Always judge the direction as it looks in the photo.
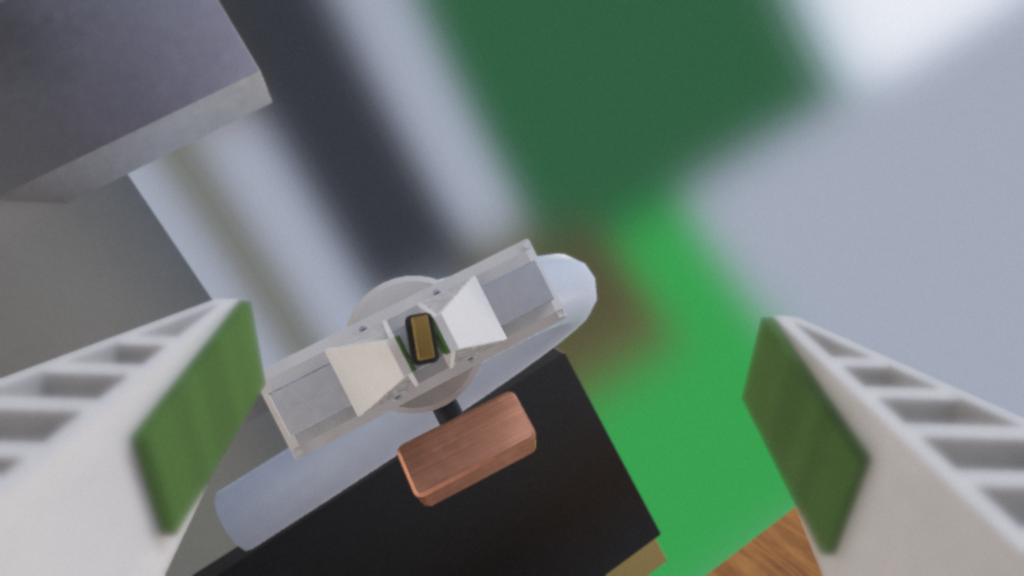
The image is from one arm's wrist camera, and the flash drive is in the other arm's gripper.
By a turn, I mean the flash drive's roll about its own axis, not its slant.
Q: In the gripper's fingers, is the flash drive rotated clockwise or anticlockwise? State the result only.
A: clockwise

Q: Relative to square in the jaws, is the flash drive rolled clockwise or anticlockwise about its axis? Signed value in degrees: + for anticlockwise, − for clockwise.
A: -17.2
